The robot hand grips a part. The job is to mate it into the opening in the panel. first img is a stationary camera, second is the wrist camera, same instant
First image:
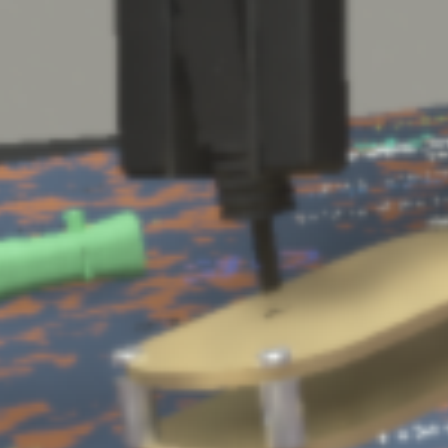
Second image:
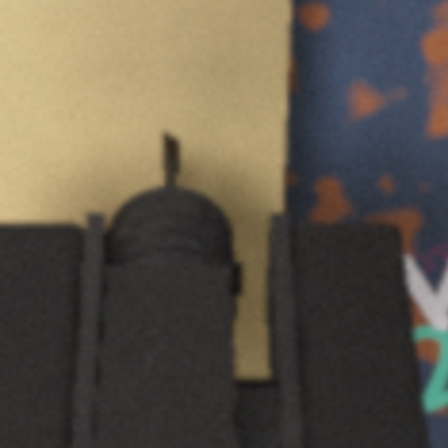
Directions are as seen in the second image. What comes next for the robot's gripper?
It's lined up and straight, so push it straight in.
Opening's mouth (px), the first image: (273, 312)
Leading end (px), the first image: (270, 291)
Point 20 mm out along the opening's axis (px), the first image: (252, 169)
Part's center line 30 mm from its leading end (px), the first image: (238, 74)
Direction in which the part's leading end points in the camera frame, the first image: [0.14, 0.95, 0.27]
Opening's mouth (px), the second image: (171, 156)
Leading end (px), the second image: (171, 173)
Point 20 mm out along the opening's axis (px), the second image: (169, 283)
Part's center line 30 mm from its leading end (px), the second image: (167, 385)
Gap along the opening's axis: 3 mm
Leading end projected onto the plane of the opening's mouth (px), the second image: (171, 156)
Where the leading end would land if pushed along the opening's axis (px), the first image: (273, 312)
